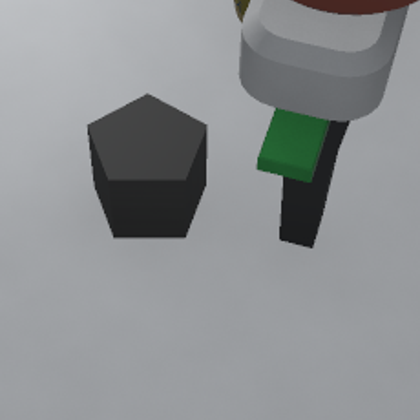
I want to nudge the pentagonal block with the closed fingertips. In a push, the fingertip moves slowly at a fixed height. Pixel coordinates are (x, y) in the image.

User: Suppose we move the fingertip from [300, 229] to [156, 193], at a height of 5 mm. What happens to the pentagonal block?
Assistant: It slides along with almost no turn.
